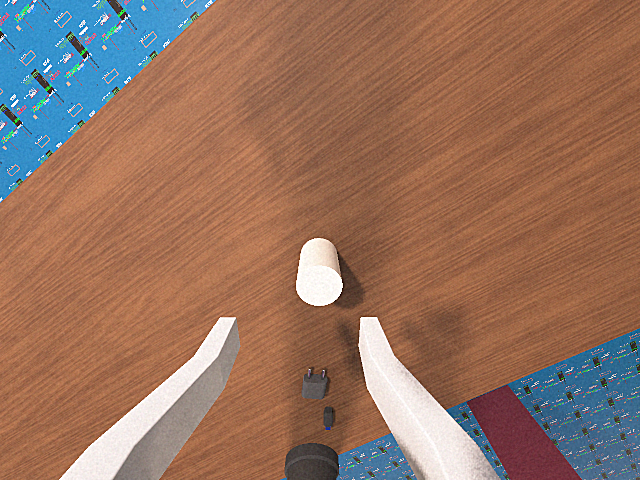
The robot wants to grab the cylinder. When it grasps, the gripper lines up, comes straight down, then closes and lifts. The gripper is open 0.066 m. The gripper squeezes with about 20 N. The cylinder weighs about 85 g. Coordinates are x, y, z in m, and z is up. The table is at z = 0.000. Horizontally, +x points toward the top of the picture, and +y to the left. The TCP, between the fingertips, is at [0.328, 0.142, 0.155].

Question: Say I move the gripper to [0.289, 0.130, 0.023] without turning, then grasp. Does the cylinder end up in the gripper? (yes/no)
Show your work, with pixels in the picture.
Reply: Open fingertips: [289, 275] and [349, 275]
Their height above the table: 0.023 m
Way in: clear.
The fingers overlap it by 0.046 m from their tips.
Width at the pads: 0.040 m
Once gripped, the pads press on it about 15° from head-on.
Weight: about 85 g
Center of mass: [319, 268], 0.014 m horizontally from the middle of where it's gripped
The pads can hold that.
Answer: yes

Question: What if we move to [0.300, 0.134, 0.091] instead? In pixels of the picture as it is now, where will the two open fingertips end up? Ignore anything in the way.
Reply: [274, 305] and [354, 305]

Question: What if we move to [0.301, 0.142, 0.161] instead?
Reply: [241, 376] and [358, 376]
